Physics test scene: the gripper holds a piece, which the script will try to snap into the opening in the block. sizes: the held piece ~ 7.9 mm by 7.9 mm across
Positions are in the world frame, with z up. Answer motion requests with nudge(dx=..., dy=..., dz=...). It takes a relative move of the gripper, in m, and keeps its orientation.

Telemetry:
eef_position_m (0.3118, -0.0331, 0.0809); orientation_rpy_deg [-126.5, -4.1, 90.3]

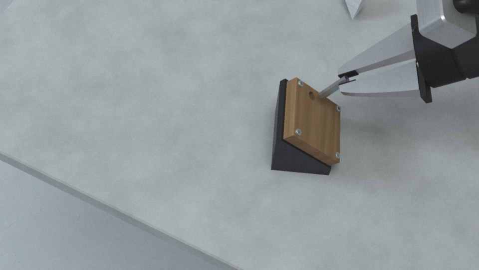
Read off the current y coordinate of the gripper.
-0.0331
